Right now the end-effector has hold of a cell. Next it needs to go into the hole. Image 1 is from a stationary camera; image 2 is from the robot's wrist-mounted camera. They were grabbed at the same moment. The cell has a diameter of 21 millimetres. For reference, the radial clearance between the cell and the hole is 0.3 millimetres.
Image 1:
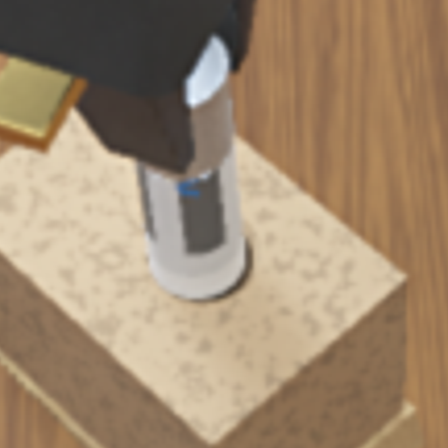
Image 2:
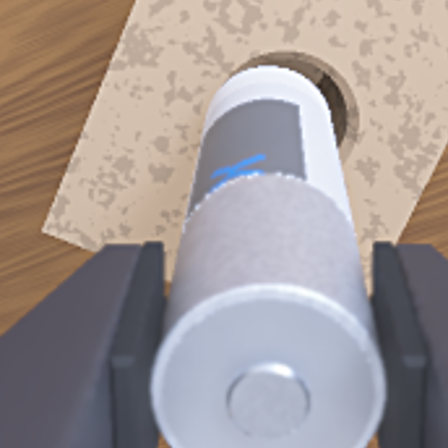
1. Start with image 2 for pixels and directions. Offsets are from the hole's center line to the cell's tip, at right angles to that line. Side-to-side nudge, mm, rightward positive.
2.9 mm
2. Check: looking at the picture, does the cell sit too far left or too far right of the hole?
Too far left
